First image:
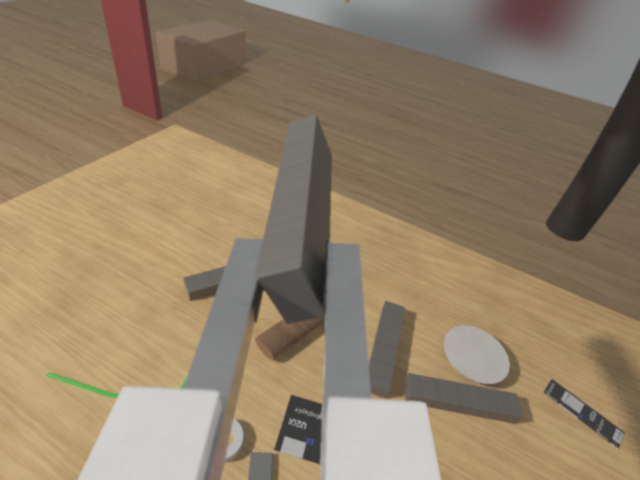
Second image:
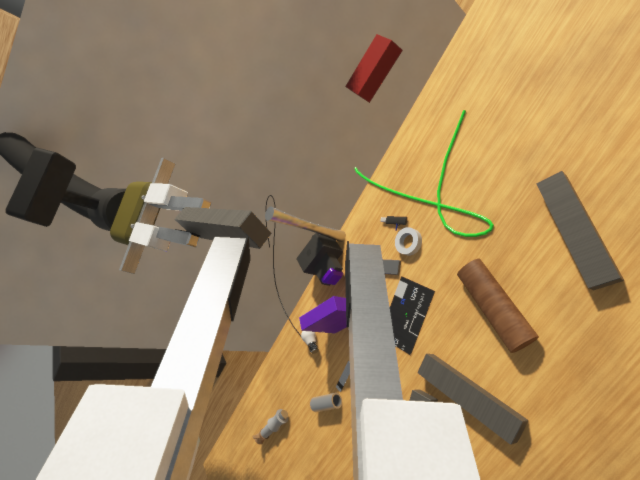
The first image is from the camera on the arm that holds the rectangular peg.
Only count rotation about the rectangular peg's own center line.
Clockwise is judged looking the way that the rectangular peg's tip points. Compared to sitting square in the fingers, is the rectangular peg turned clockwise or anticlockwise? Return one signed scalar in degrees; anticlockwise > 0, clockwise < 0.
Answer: 22
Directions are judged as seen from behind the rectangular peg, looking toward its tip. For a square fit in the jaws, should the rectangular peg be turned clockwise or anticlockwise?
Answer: Clockwise
